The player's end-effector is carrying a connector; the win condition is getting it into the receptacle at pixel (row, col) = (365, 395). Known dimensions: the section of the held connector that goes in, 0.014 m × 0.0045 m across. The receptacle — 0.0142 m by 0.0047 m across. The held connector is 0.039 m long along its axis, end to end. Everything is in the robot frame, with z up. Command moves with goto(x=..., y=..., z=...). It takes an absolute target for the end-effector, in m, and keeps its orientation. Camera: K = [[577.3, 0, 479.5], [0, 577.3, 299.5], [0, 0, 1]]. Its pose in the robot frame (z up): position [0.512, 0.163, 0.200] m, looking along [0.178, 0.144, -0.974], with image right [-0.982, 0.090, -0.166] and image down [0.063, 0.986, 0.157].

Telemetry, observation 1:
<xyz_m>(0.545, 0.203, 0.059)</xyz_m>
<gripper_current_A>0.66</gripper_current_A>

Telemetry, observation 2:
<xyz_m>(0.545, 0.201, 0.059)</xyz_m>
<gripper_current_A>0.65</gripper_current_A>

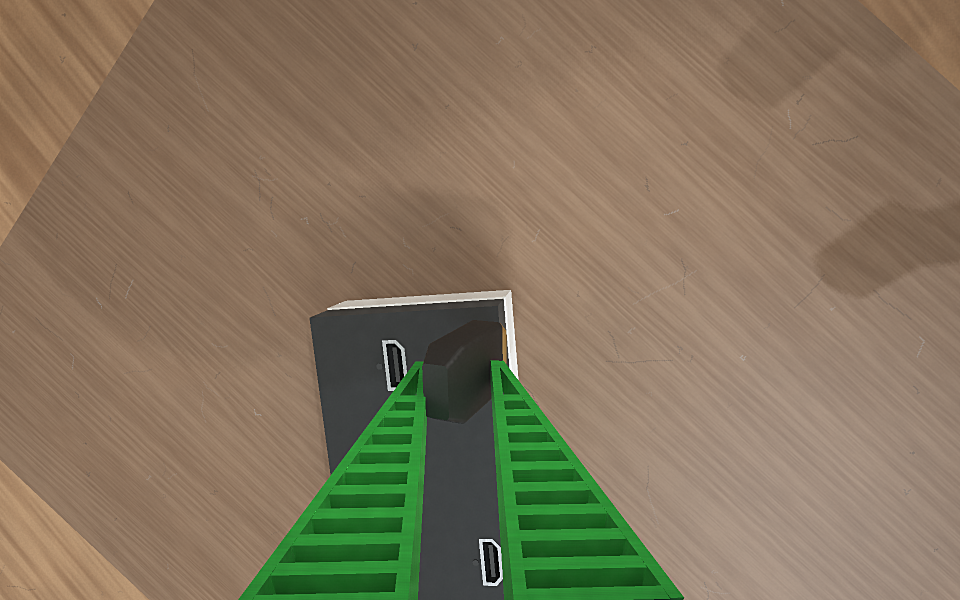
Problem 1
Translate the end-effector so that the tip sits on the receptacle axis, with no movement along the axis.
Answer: goto(x=0.579, y=0.207, z=0.059)

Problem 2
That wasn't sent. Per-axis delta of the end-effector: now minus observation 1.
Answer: (0.000, -0.002, 0.000)

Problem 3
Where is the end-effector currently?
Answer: (0.545, 0.201, 0.059)
